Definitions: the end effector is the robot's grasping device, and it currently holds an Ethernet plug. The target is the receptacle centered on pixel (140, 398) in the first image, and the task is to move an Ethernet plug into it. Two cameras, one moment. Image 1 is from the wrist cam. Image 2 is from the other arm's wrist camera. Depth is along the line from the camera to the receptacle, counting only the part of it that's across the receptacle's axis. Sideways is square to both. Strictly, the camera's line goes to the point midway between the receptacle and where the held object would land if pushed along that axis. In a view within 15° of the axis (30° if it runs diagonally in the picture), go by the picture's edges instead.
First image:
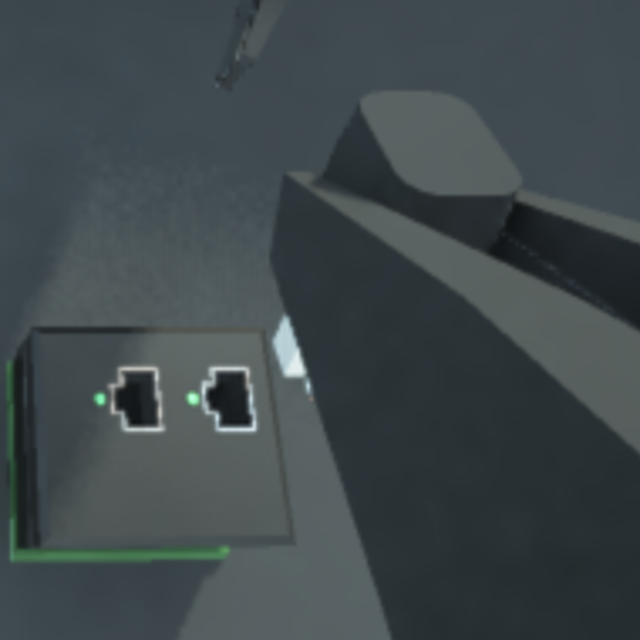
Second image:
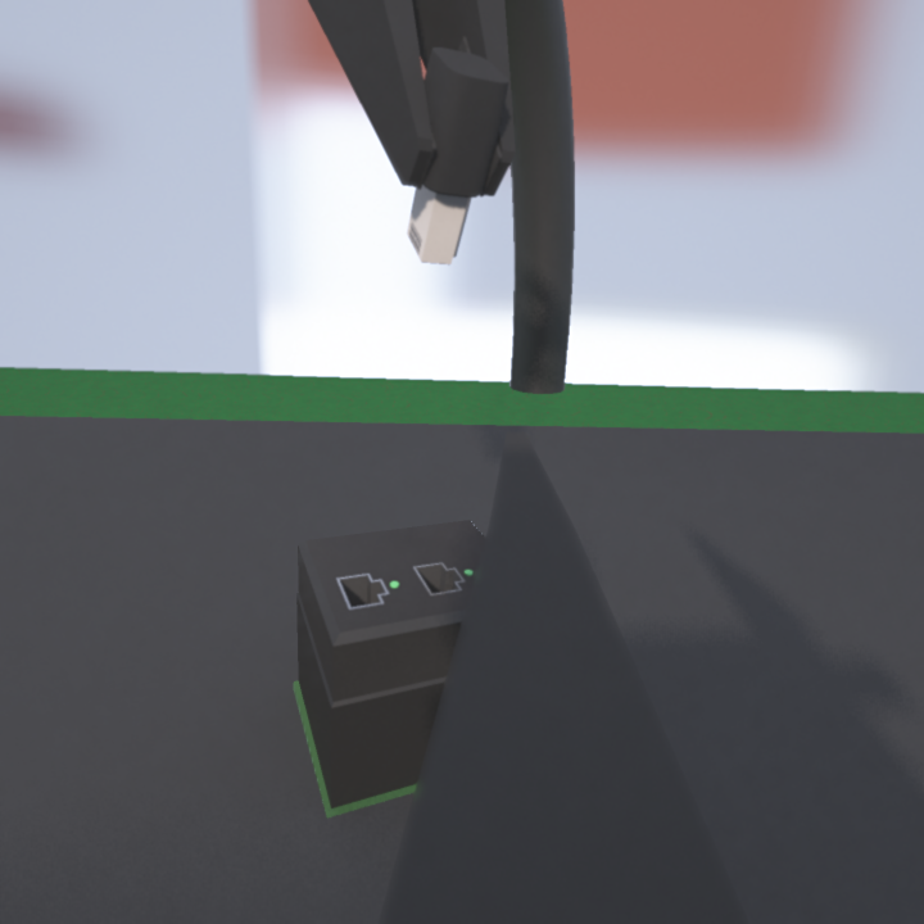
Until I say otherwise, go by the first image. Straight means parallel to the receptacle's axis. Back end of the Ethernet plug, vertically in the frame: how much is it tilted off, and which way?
21.7°, up
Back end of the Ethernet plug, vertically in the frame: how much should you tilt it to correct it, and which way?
21.7°, down
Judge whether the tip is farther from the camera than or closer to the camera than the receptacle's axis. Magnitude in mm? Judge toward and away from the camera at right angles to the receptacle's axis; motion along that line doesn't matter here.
Farther, 1 mm
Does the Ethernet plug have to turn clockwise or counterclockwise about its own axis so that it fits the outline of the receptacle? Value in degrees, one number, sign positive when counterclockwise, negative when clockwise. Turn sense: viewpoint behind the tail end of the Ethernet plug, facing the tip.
0.7
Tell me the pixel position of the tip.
[323, 359]
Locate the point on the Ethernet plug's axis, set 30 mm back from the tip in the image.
[417, 176]
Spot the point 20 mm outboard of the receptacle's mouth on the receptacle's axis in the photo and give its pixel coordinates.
[164, 382]
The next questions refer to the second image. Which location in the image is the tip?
[428, 249]
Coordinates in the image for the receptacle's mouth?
[436, 578]
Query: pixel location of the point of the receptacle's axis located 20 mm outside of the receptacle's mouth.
[442, 505]
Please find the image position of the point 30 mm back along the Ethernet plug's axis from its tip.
[463, 93]
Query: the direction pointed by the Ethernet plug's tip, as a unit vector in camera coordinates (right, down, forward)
[-0.25, 0.69, 0.68]
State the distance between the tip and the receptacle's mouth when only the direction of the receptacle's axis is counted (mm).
77 mm
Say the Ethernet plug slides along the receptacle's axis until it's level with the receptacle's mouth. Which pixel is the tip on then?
[410, 565]
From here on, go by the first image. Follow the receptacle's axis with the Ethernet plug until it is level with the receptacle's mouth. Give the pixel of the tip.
[165, 434]
